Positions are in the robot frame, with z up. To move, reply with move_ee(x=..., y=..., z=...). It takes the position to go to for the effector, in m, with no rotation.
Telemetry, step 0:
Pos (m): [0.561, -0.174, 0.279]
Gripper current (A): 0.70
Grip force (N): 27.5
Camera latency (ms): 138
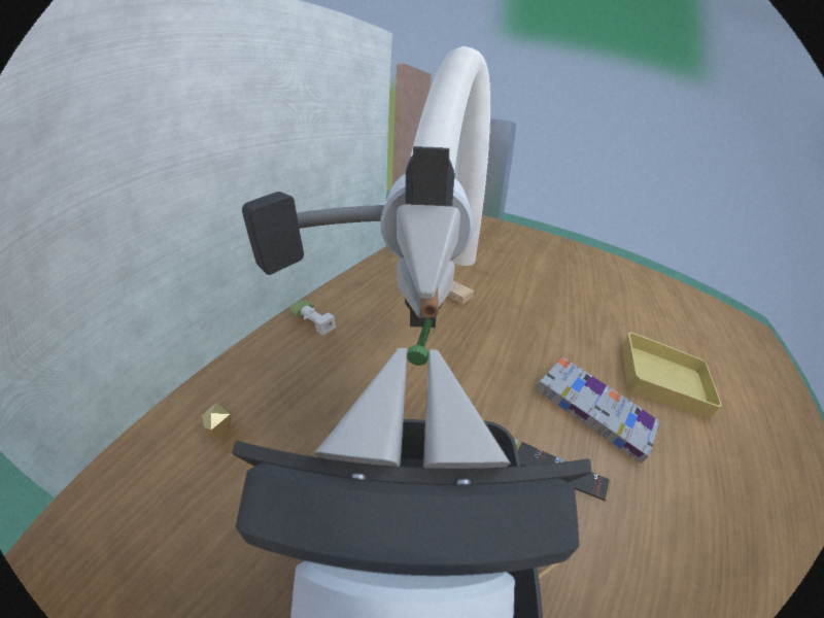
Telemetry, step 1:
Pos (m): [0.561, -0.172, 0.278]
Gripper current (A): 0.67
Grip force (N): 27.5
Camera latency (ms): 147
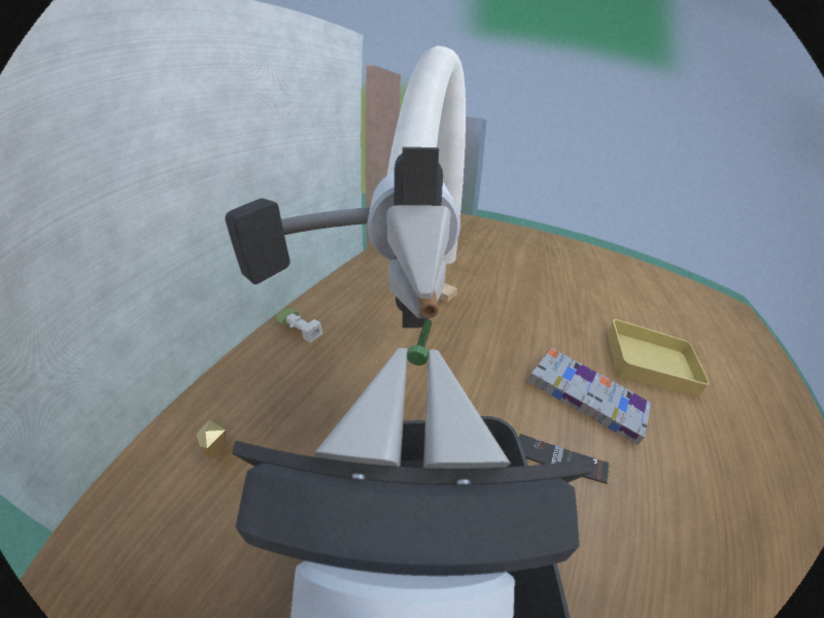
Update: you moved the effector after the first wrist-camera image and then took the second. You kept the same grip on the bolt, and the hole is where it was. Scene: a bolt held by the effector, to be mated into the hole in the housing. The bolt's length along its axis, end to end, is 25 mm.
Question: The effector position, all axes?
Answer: [0.561, -0.172, 0.278]
